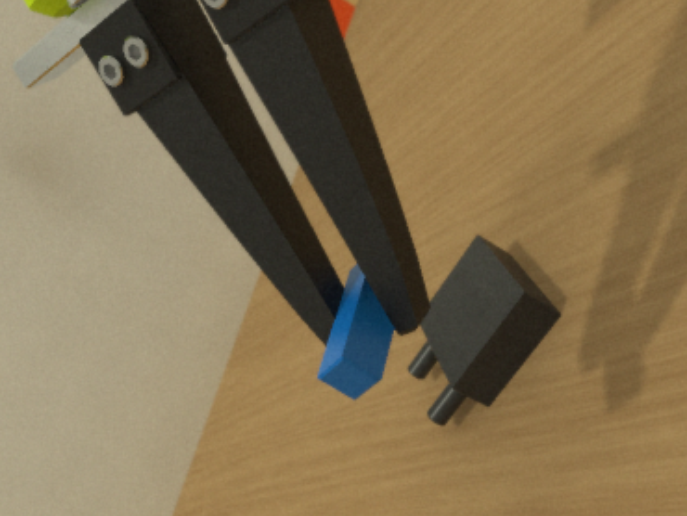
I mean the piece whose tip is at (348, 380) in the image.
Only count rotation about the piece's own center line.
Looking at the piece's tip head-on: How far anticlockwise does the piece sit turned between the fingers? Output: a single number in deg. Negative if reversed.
20

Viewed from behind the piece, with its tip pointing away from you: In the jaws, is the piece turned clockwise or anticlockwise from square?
clockwise
